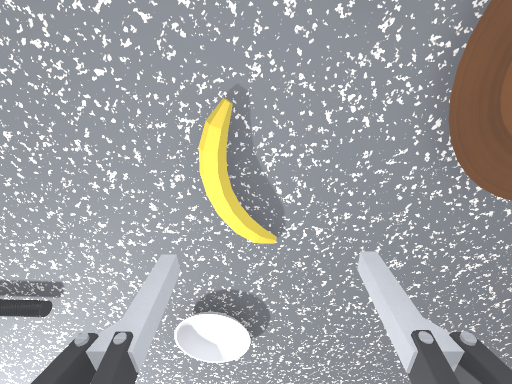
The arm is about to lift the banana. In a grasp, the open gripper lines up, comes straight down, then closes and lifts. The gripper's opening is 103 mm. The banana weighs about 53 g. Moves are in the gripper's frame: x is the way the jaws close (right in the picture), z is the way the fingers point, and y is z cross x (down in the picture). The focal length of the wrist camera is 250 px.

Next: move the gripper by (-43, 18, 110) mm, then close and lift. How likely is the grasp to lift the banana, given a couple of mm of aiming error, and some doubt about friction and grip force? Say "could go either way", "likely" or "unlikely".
likely

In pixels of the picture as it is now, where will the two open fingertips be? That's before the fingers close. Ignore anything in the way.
(172, 202) and (274, 200)

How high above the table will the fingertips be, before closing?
9 mm
